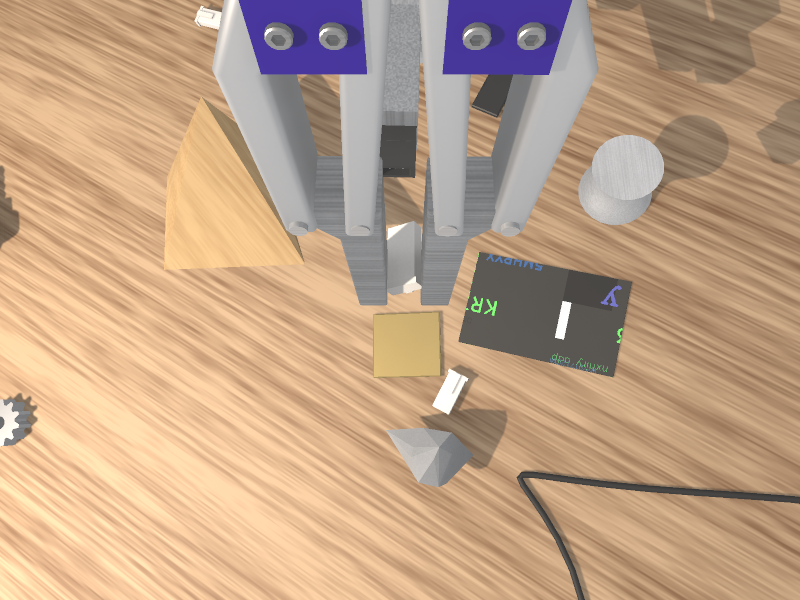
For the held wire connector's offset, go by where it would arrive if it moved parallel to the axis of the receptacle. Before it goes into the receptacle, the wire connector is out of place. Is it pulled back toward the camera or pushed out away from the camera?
Pulled back

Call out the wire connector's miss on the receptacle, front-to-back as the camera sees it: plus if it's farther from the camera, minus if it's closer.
-13.6 mm

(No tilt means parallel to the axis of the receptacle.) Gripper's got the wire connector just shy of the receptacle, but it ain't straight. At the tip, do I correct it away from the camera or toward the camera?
Toward

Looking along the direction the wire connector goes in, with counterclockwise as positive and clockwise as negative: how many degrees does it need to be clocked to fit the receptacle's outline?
-31°

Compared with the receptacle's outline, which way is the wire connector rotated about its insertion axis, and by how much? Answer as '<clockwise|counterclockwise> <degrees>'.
counterclockwise 31

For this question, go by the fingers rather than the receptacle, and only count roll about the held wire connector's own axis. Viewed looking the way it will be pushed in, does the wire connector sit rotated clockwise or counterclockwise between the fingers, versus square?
counterclockwise

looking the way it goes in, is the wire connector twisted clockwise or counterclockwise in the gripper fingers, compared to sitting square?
counterclockwise

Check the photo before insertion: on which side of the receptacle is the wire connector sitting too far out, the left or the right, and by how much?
The right, 3.6 mm
